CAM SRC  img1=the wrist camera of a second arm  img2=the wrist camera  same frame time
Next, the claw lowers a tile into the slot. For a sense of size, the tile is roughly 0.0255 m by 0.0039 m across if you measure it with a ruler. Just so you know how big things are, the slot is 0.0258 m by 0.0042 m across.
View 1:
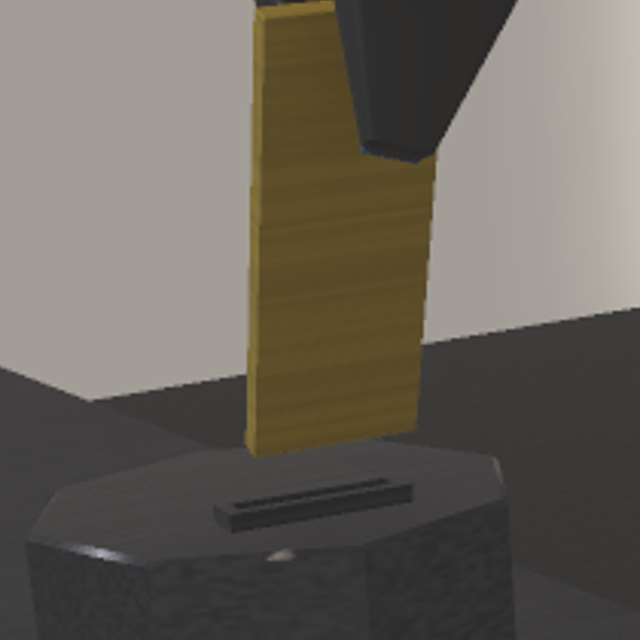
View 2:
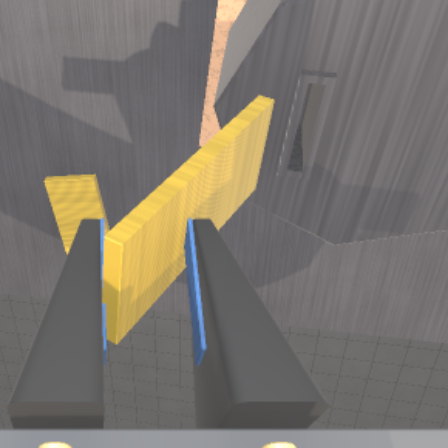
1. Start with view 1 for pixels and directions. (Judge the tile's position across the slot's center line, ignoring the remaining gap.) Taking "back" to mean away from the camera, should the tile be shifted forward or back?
back
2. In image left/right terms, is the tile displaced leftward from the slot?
No
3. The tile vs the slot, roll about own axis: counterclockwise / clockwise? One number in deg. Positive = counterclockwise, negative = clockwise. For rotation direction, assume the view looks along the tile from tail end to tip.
0
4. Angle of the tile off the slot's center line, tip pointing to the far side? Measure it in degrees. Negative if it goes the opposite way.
+20
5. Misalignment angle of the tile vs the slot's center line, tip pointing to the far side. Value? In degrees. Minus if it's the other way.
+20
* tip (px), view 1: [331, 438]
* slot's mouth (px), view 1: [312, 493]
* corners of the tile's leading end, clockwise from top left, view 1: [245, 446], [405, 418], [415, 431], [254, 459]
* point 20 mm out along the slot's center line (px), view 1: [301, 366]
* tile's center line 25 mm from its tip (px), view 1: [338, 287]
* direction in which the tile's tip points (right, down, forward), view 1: [-0.03, 0.80, 0.60]
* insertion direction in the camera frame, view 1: [0.09, 0.95, 0.28]
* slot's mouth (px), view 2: [305, 129]
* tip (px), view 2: [257, 143]
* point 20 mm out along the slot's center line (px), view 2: [306, 172]
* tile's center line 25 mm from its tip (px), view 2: [212, 190]
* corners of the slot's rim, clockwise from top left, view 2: [308, 83], [325, 85], [302, 172], [286, 170]
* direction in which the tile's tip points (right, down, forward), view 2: [0.58, -0.51, 0.63]
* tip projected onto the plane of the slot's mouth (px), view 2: [259, 122]
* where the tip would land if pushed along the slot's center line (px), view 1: [337, 509]
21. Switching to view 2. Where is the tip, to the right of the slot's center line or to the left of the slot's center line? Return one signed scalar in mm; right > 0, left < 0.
-11
